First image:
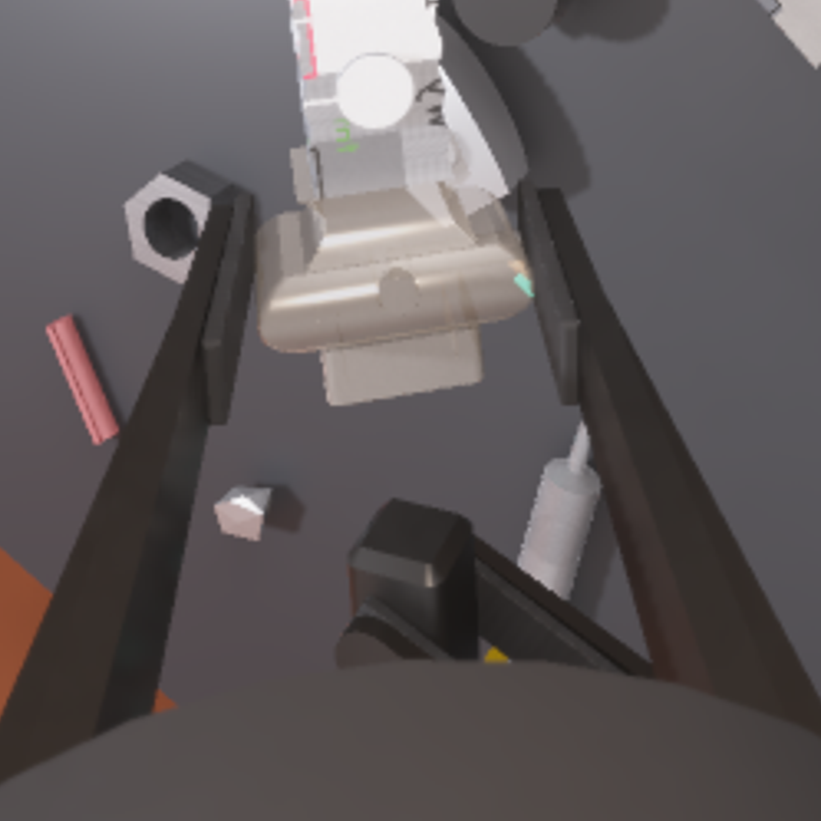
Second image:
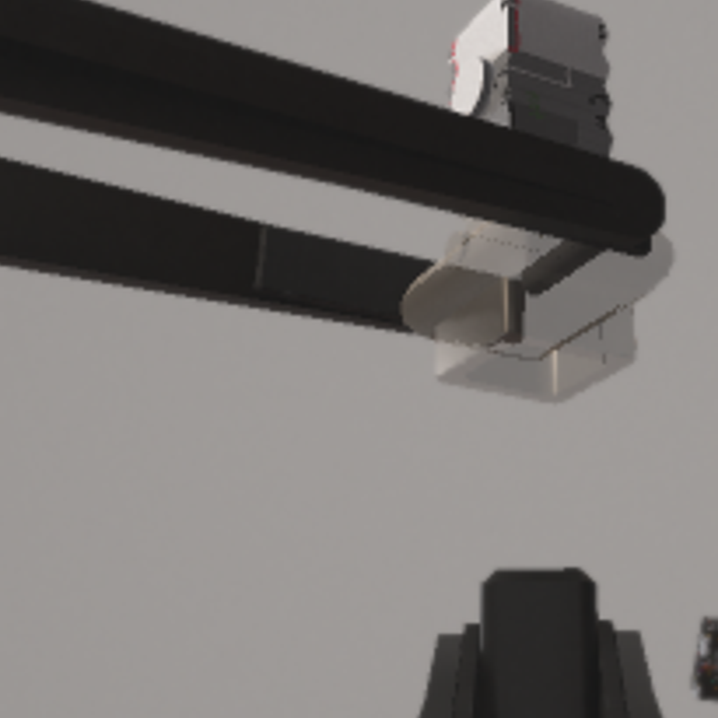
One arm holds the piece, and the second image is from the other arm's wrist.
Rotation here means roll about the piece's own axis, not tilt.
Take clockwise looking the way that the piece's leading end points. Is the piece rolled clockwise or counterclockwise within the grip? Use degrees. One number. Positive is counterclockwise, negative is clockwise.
6
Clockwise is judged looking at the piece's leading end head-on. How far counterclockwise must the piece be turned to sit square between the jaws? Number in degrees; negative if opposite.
6
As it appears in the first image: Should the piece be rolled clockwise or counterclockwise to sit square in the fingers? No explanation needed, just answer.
clockwise
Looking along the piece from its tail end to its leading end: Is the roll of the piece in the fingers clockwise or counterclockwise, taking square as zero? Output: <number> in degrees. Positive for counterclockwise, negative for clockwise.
6
